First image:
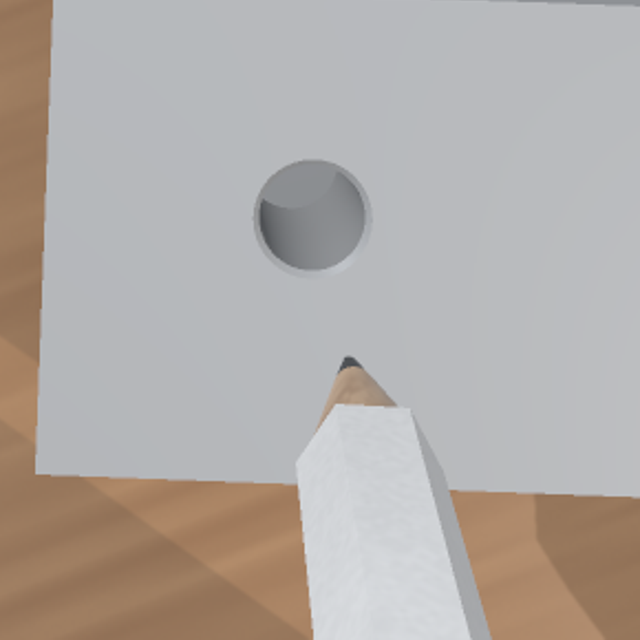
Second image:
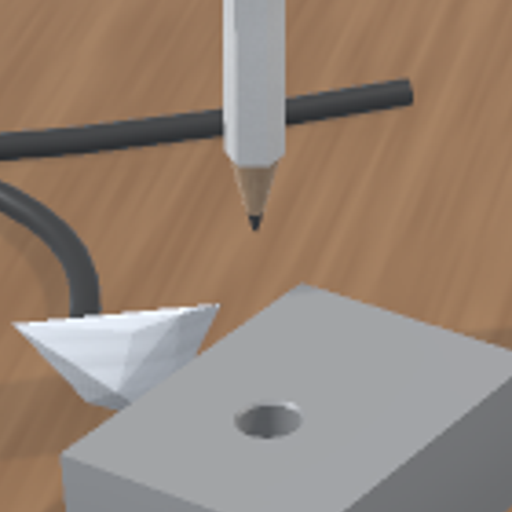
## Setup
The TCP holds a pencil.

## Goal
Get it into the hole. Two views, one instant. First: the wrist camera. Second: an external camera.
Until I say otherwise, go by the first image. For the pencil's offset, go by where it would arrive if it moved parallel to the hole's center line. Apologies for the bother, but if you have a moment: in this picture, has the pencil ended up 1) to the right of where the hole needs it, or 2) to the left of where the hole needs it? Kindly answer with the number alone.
2
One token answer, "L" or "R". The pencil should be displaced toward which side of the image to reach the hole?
R
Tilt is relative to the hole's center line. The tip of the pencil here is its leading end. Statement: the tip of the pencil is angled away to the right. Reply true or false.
true
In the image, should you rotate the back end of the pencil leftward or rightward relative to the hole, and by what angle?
Rightward, 4°
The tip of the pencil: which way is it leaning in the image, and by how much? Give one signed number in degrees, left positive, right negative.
-4°
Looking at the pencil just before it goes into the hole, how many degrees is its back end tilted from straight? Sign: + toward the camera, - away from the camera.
-4°
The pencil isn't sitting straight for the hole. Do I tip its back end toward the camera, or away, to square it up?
Toward
